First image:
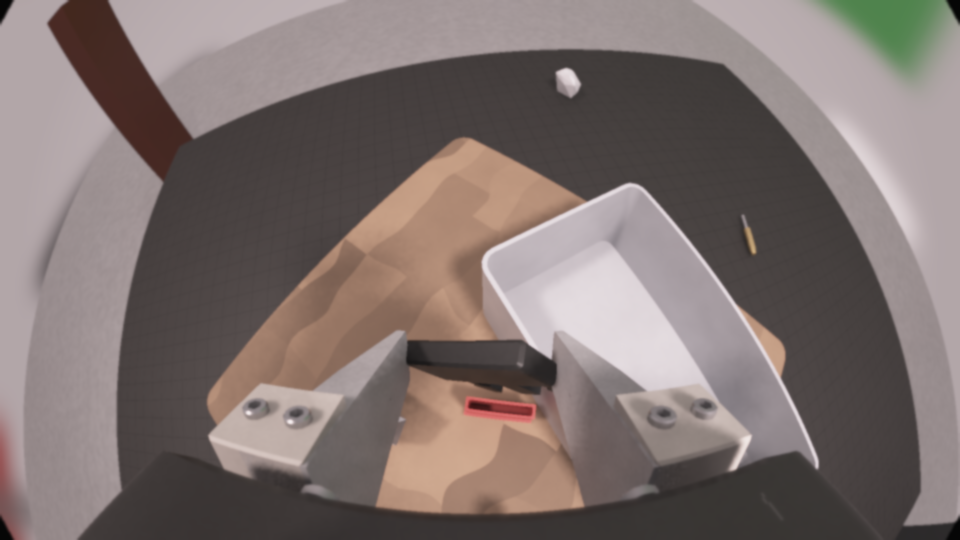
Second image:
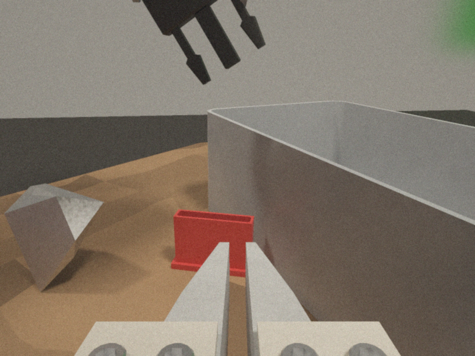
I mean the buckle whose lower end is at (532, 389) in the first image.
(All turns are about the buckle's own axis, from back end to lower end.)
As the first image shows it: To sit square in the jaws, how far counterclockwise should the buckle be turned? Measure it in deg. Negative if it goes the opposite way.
12.0
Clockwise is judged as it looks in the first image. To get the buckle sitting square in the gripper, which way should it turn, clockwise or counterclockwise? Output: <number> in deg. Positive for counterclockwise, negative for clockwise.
12.0
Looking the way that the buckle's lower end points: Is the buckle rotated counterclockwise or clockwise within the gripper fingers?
clockwise
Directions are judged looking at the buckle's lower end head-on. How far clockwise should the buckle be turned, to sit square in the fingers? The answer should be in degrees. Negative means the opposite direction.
12.0
